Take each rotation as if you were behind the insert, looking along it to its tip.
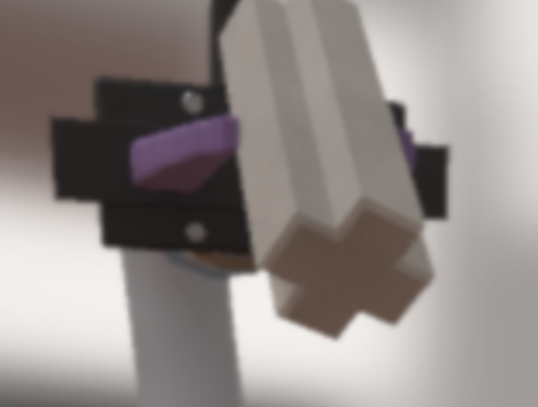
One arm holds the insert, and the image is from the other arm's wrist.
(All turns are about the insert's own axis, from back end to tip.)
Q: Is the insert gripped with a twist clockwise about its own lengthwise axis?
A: No

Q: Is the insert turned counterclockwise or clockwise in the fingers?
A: Counterclockwise
